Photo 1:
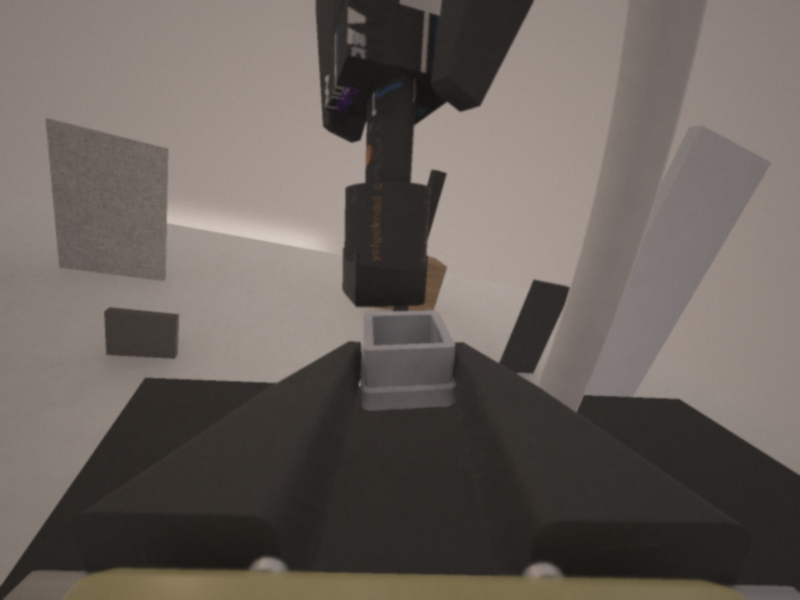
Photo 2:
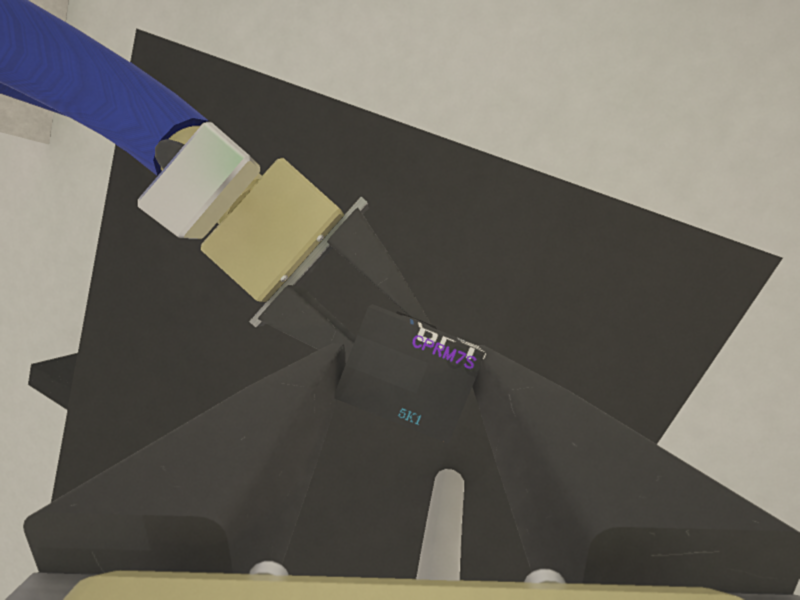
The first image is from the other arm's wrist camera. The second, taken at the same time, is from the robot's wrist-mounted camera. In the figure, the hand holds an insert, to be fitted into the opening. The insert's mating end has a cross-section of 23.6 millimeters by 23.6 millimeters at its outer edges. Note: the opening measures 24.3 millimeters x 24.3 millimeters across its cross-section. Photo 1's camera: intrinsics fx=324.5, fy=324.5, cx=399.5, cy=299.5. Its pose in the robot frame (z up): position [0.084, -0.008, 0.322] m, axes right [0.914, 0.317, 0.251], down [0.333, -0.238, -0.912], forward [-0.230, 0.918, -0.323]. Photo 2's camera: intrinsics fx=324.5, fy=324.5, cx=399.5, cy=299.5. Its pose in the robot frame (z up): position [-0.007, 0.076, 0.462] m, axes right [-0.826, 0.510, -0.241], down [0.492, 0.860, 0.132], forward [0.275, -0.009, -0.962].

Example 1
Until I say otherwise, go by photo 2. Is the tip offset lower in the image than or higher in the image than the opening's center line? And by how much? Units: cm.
Higher, 0.83 cm

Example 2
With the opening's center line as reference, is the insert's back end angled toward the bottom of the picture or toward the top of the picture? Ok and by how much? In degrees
Down, 7.5 degrees

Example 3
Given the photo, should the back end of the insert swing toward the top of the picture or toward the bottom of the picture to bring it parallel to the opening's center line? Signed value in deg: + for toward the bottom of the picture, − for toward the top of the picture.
-7.5

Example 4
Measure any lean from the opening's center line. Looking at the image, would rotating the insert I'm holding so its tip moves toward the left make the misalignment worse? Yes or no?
Yes

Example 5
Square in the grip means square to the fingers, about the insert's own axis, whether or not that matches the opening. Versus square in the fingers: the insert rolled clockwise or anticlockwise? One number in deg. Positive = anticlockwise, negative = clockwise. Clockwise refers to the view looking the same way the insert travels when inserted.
-21.1

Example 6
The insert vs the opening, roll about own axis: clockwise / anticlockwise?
Anticlockwise

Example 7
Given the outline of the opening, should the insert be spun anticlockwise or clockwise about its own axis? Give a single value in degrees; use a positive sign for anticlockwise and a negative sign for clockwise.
-13.5

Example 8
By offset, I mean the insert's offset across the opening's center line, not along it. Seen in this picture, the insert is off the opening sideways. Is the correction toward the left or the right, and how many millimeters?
Toward the left, 4.0 mm
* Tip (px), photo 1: x=380, y=298
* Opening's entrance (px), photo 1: x=405, y=327
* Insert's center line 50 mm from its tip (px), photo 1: x=387, y=147
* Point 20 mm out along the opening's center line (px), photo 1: x=406, y=277
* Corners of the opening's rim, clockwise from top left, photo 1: x=372, y=315, x=431, y=313, x=444, y=342, x=373, y=344
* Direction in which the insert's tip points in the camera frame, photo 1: [-0.05, 0.97, 0.22]
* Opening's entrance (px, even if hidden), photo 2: x=403, y=349
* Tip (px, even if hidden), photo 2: x=408, y=337
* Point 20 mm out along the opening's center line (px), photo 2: x=400, y=352
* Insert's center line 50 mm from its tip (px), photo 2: x=408, y=357
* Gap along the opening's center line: 1.25 cm
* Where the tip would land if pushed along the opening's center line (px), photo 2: x=410, y=336
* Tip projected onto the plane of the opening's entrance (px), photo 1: x=381, y=330
